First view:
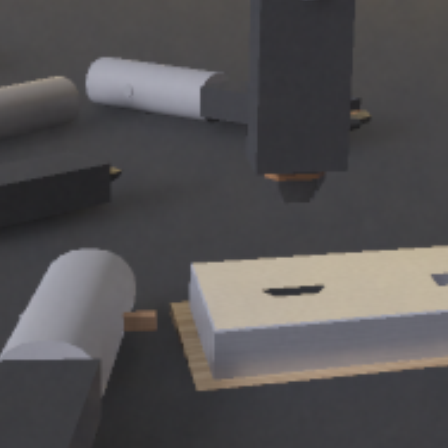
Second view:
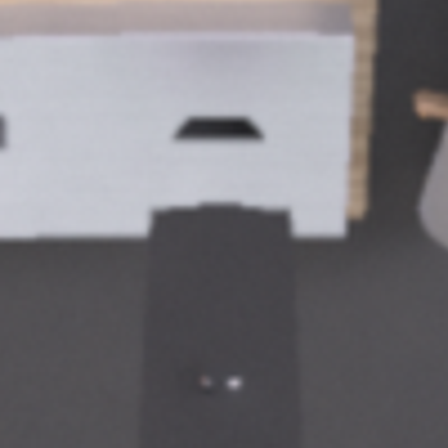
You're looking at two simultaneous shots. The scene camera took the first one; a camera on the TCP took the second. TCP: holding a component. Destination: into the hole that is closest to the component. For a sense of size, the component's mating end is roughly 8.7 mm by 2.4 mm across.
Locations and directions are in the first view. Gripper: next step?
It's lined up and straight, so push it straight in.
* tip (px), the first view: (295,200)
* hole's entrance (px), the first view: (294,291)
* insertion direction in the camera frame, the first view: [-0.08, 0.96, 0.26]
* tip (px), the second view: (220,207)
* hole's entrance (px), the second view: (218,129)
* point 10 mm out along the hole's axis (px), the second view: (218,182)
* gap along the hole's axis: 14 mm
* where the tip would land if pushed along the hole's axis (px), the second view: (220,130)
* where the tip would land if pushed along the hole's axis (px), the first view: (292,290)
